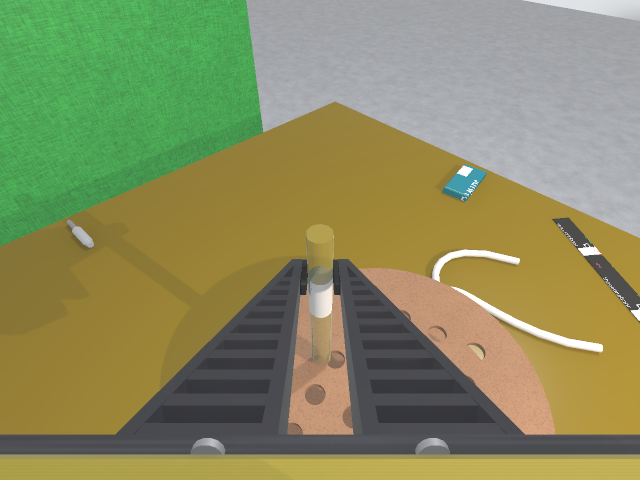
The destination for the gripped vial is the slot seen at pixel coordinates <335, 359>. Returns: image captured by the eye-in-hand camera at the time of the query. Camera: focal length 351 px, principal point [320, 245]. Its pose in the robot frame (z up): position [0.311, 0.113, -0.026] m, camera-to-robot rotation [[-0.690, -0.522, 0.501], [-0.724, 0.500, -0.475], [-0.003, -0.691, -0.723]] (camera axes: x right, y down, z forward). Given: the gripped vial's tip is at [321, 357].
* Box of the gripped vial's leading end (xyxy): [313, 349, 329, 365]
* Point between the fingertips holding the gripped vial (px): [320, 264]
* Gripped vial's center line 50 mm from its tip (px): [320, 302]
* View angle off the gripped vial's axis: 27 deg
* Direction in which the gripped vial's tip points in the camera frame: [0.01, 0.70, 0.71]
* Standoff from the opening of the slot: 0.0039 m
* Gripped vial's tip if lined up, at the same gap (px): [335, 356]
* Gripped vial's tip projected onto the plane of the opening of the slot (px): [321, 360]

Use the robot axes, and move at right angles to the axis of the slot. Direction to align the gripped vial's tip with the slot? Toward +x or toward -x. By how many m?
-x, 0.0048 m

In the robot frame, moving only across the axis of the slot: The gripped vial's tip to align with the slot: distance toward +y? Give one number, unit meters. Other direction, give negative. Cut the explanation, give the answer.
-0.0059

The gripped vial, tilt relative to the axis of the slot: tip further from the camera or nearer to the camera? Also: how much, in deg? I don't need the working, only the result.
Nearer, 1 deg

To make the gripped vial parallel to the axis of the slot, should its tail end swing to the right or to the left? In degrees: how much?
0 deg

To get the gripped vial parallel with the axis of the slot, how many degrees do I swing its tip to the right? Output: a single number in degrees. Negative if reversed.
0

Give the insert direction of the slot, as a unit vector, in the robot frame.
[0.00, 0.00, -1.00]

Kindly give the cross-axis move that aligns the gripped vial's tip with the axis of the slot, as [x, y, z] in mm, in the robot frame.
[-4.8, -5.9, 0.0]

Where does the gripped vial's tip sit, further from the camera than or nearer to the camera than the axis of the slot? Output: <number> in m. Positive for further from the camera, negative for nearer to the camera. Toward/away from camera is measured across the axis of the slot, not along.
-0.0010

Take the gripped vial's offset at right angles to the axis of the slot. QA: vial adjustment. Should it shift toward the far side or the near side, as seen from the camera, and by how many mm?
Far side, 1.0 mm
